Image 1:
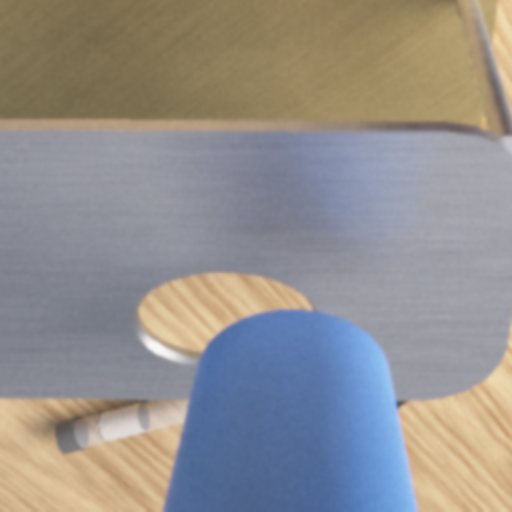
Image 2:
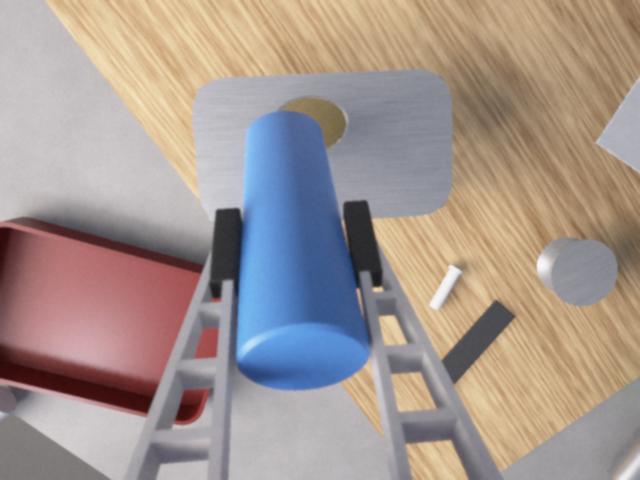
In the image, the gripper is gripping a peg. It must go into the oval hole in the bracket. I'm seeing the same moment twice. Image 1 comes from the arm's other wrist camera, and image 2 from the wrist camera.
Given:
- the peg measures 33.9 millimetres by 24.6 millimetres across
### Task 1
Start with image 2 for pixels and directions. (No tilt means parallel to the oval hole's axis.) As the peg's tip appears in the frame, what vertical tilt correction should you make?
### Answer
Tip tilted down
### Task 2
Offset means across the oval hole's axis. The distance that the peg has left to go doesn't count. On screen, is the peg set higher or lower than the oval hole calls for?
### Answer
lower
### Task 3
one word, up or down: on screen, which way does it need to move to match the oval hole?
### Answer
up
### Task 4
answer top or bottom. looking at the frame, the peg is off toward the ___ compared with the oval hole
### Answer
bottom
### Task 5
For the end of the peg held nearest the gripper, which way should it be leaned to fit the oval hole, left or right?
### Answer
left
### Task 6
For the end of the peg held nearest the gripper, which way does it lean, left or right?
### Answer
right
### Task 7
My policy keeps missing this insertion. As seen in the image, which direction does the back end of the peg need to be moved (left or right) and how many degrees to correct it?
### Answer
Left, 2 degrees
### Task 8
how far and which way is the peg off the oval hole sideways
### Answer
13 mm left
